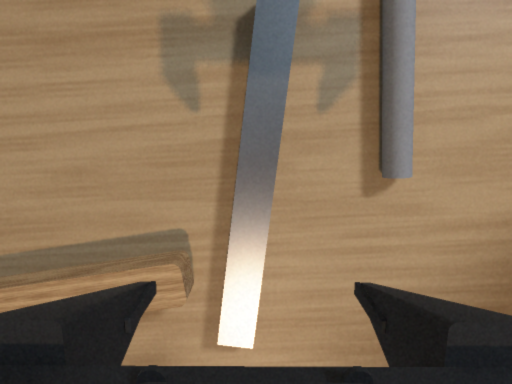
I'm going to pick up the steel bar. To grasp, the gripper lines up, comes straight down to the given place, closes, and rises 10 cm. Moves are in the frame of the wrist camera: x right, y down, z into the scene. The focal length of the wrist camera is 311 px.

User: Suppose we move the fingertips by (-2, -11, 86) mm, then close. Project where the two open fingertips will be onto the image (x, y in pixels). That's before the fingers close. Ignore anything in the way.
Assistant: (198, 226) and (306, 226)

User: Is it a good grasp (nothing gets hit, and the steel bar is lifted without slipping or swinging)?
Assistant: Yes.

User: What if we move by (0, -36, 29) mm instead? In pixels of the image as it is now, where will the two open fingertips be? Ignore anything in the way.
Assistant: (178, 182) and (332, 183)

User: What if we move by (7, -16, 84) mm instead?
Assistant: (212, 217) and (321, 218)

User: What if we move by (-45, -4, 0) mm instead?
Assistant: (23, 276) and (221, 277)

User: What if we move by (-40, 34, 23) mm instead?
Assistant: (76, 352) and (237, 353)

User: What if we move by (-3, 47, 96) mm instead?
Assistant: (200, 314) and (302, 315)

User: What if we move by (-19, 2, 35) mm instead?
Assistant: (139, 266) and (287, 267)

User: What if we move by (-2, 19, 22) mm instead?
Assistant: (168, 318) and (331, 319)
